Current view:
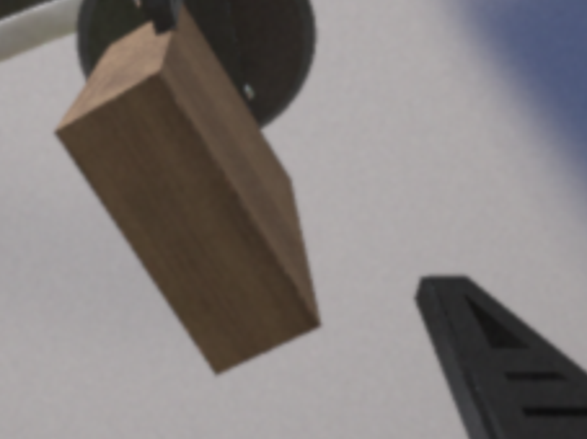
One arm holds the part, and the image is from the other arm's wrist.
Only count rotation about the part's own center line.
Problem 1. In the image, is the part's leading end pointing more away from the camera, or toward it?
Toward

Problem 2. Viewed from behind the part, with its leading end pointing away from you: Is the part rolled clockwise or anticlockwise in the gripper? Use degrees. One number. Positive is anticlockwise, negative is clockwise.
-20

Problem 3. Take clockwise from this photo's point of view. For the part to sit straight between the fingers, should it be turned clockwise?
Yes

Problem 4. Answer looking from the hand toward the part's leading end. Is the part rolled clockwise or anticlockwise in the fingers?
Clockwise
